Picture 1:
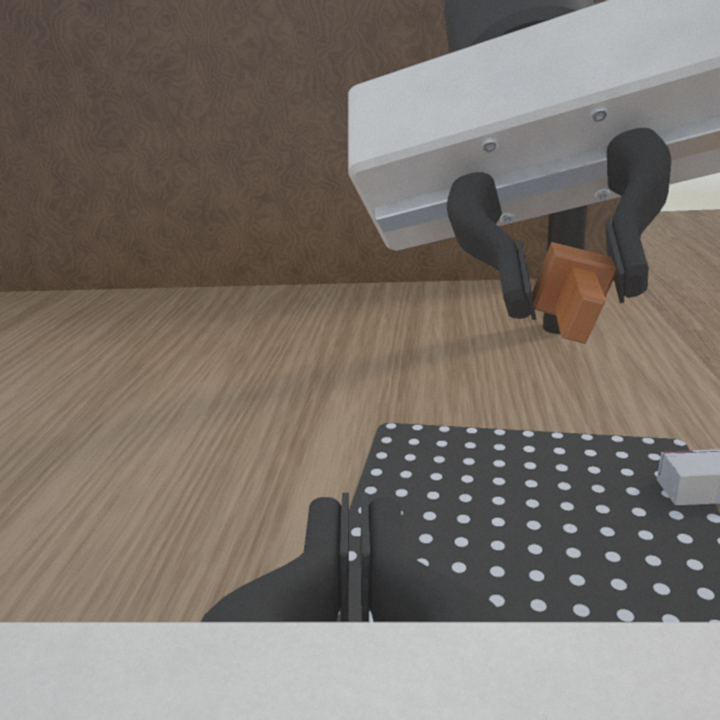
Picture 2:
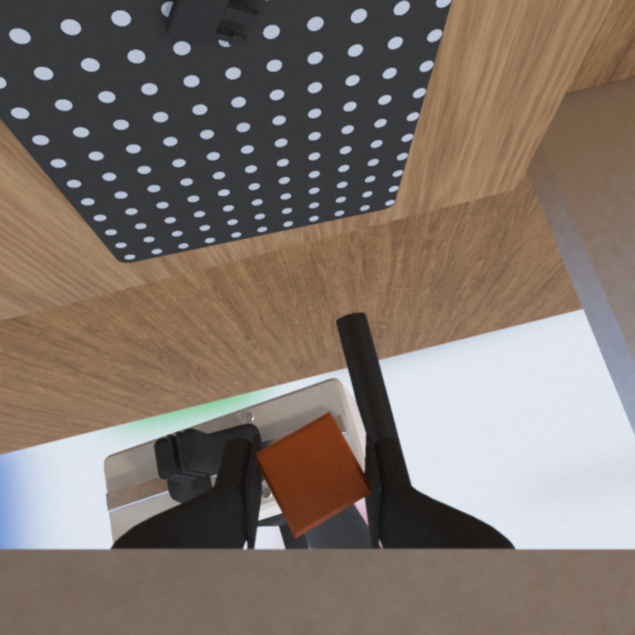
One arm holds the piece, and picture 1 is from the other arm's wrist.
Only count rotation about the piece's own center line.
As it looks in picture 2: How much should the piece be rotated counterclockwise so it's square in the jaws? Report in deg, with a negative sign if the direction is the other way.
-29

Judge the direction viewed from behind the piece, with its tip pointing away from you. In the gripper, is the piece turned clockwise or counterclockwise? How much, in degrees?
29 degrees counterclockwise
